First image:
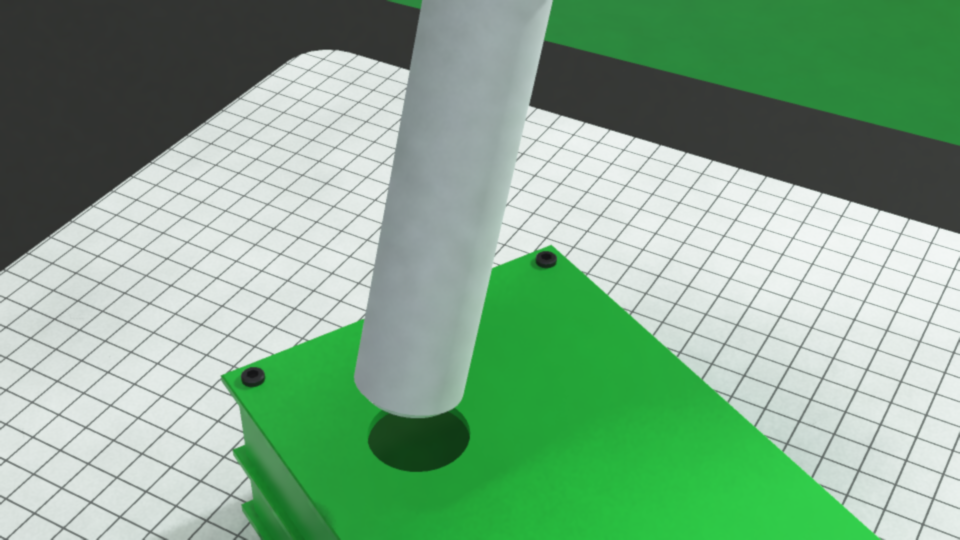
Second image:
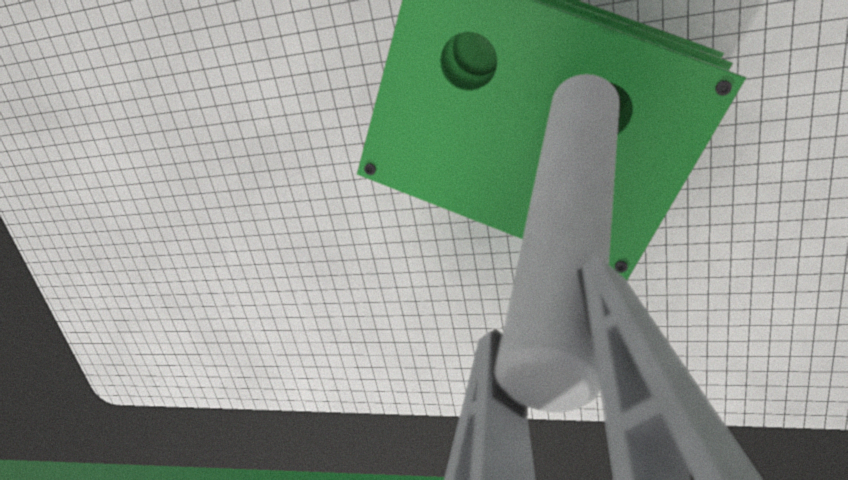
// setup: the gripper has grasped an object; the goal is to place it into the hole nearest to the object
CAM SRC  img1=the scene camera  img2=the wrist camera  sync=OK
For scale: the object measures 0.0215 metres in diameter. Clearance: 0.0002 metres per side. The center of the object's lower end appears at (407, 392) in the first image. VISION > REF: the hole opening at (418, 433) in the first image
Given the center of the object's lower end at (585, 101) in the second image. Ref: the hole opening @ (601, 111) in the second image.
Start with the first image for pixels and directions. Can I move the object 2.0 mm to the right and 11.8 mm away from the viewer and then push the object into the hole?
Not yet. Swing the object's back end 12° to the left and 10° toward the viewer, pivoting on its tip. Then make that move, and slide it straight in.
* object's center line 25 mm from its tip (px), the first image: (429, 280)
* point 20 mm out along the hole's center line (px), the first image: (416, 364)
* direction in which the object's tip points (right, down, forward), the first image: [-0.20, 0.87, 0.45]
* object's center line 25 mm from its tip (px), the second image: (579, 143)
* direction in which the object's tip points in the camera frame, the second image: [0.26, -0.68, 0.69]
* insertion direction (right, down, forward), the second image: [0.24, -0.46, 0.85]
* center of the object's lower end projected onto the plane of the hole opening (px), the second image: (586, 84)
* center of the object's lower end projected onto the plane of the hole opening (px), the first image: (410, 475)

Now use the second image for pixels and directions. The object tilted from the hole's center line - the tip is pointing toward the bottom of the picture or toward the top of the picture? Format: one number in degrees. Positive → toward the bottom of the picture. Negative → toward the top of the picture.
-15

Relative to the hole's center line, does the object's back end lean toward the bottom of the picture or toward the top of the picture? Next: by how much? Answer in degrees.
15° down
